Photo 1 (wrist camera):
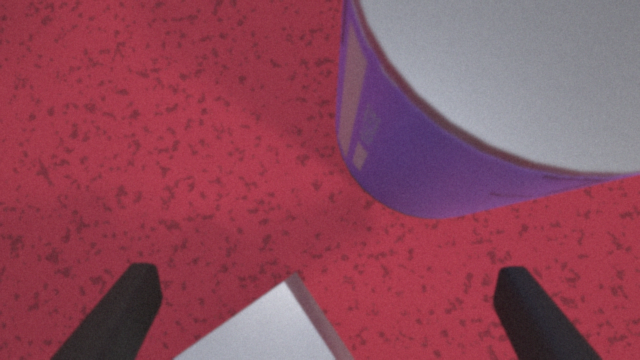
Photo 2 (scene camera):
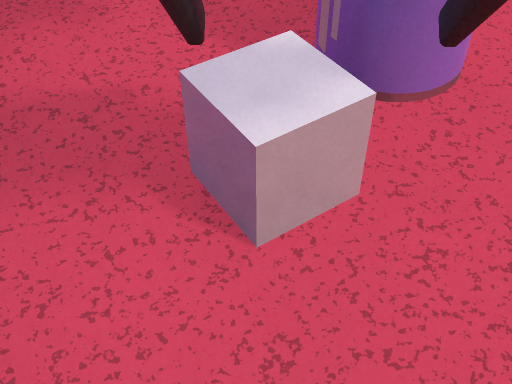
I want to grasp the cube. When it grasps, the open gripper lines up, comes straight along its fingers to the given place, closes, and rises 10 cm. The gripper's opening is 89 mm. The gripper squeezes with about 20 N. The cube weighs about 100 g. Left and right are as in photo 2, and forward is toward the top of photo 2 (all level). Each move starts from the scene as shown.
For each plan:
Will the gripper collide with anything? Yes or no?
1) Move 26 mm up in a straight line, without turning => No
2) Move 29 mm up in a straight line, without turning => No
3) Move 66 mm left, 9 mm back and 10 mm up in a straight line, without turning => No
